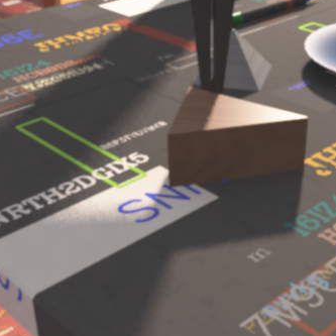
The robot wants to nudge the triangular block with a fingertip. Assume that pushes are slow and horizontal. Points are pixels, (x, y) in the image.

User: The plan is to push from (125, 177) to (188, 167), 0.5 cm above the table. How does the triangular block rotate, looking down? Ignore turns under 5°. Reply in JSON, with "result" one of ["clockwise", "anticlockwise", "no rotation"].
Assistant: {"result": "anticlockwise"}
